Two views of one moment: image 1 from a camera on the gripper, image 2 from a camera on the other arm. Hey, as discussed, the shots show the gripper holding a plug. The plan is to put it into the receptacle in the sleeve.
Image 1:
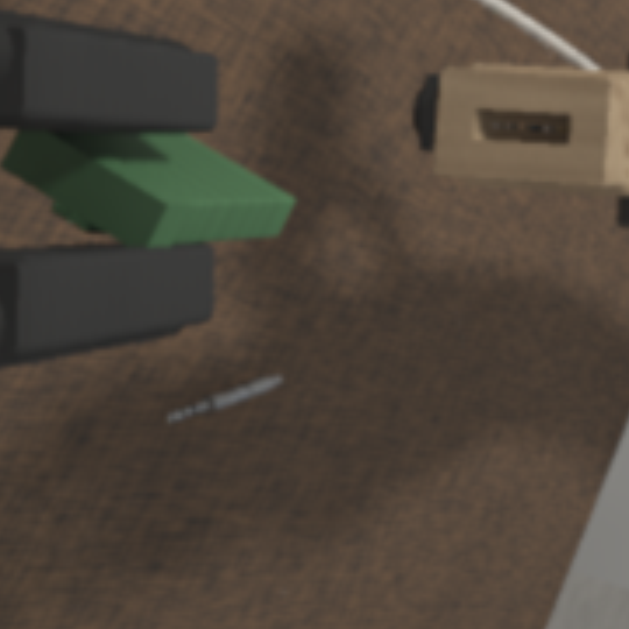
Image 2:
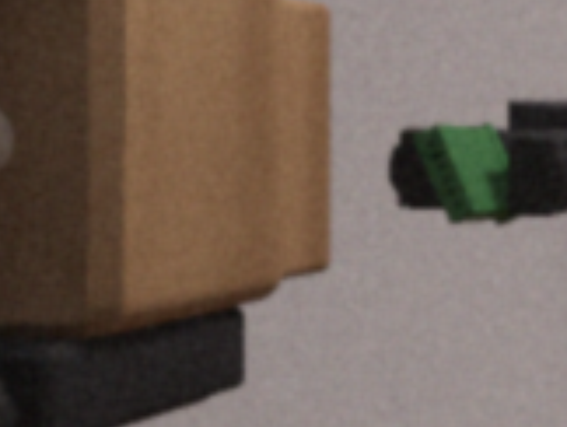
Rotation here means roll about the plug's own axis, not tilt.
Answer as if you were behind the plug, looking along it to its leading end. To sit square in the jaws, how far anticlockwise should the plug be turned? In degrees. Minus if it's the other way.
+28

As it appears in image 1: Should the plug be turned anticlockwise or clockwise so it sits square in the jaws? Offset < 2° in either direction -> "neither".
anticlockwise
